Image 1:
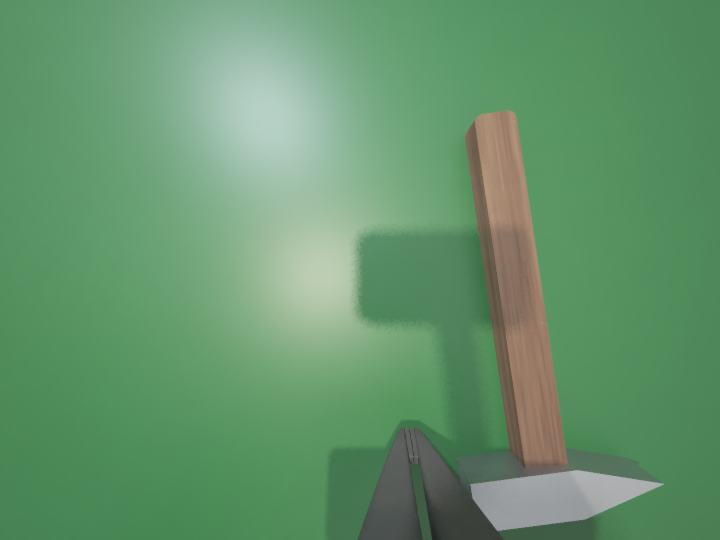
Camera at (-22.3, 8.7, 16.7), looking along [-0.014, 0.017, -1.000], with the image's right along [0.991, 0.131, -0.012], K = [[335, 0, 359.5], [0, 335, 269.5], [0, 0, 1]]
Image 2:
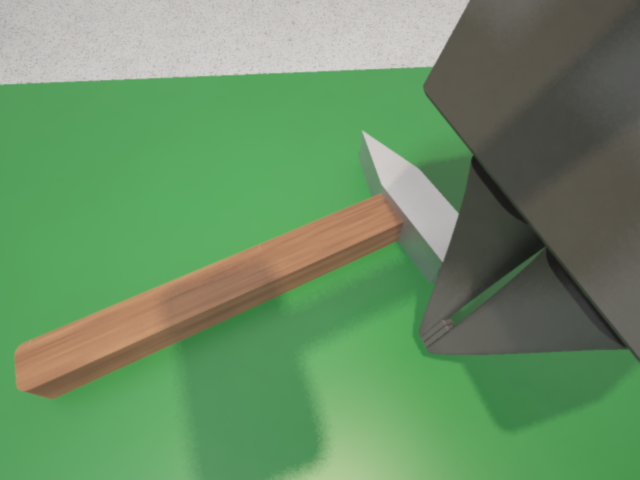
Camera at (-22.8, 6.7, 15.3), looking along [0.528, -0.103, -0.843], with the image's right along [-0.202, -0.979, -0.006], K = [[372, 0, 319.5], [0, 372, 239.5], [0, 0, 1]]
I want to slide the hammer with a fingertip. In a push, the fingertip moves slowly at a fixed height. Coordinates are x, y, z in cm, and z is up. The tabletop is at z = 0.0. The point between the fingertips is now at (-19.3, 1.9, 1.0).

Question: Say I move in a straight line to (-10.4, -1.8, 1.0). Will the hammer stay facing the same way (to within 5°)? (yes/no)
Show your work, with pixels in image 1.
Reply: The push goes from (408, 430) to (592, 537).
In image 1, it goes mostly right.
The center of mass is at (534, 460).
The push's line passes below the center of mass.
Pushing right, below the center of mass, turns it counterclockwise.
Answer: no
